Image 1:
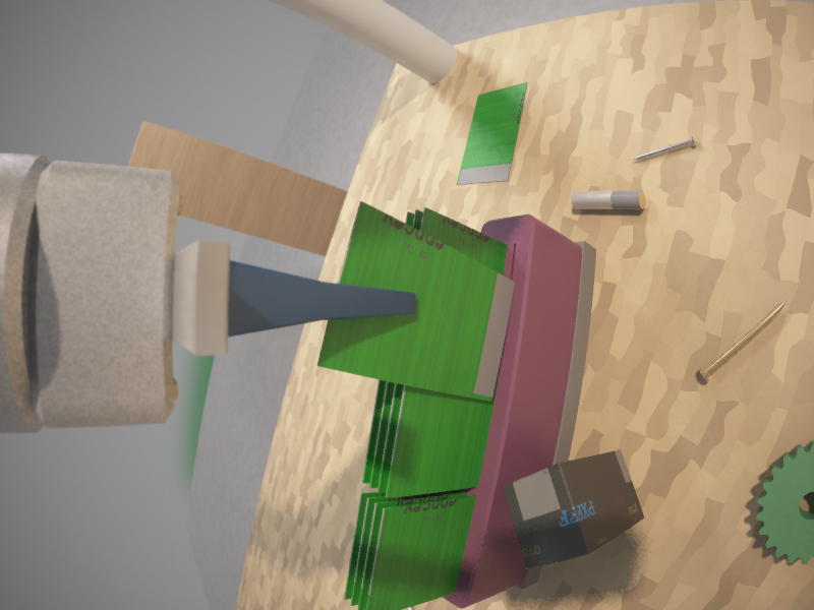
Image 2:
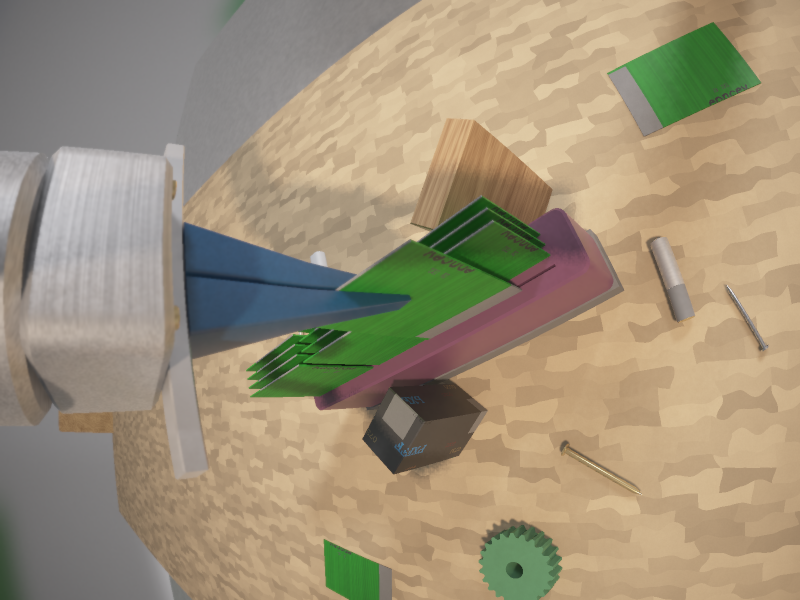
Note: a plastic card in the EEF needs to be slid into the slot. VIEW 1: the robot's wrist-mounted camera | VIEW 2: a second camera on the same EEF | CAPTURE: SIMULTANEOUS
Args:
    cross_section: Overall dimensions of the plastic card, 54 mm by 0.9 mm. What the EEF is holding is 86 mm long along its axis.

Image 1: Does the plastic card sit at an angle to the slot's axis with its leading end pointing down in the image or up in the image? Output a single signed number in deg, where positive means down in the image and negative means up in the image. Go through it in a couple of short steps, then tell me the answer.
Leading end at (503, 341)
50 mm back along its center line: (422, 311)
If it were straight, that would be at (417, 321)
The difference has a component of 11.6 px up in the image
At about 2.79 px/mm, that's 11.6 / 2.79 = 4.2 mm
Its rear end leans asin(4.2 / 50) = 5° that way, so its leading end points down in the image
So: 5
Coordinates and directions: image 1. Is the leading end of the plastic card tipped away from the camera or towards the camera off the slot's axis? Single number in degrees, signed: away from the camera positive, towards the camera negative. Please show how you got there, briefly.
If it were straight, the plastic card would be seen about 39° from end-on
It's seen about 38° from end-on
Its rear end leans 39 - 38 = 1° towards the camera, so its leading end points away from the camera
So: 1
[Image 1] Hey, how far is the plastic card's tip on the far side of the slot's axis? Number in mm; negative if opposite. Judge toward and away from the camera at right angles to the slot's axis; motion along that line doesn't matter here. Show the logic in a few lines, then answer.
Image 1: leading end at (503, 341), slot at (508, 301)
Image 2: leading end at (472, 316), slot at (505, 294)
Let g be the gap along the axis, d the offset away from image 1's camera, and s the offset downward in image 1
s ≈ 17.7 mm
In image 1 it looks -3.8 mm out along the axis: 0.64 g + 0.77 d - 0.06 s = -3.8
In image 2 it looks 14.2 mm across the axis (down is positive): -0.84 d + 0.54 s = 14.2
Solving: g = 2.4 mm, d = -5.5 mm
So: -5.5
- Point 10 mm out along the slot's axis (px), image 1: (494, 296)
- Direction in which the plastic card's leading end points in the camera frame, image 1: [0.74, 0.27, 0.62]
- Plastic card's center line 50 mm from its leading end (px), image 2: (411, 302)
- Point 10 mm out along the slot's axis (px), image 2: (494, 290)
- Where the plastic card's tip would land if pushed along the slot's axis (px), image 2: (475, 316)
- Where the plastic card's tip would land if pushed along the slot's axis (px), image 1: (506, 341)
